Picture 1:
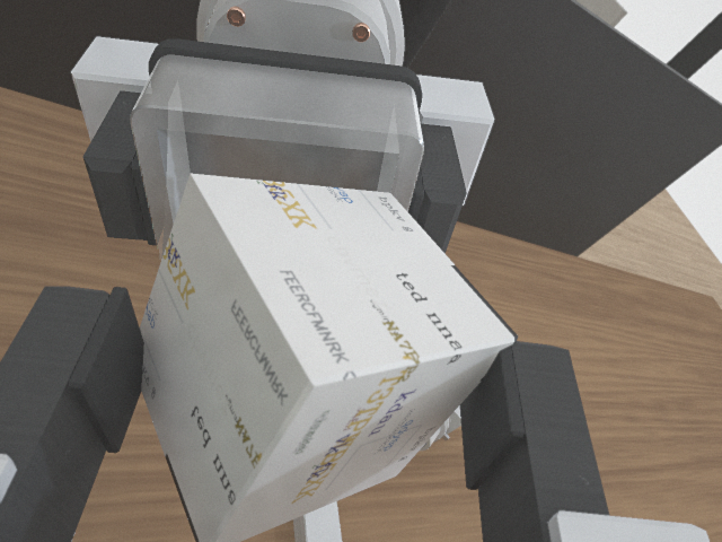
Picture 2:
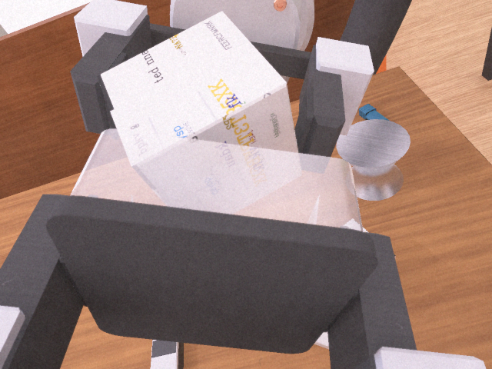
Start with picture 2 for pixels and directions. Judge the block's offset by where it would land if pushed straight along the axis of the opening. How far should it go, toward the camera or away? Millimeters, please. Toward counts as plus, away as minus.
-2.6 mm
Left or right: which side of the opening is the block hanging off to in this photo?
right
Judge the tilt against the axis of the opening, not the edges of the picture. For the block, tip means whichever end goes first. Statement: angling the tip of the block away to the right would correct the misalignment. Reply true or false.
false
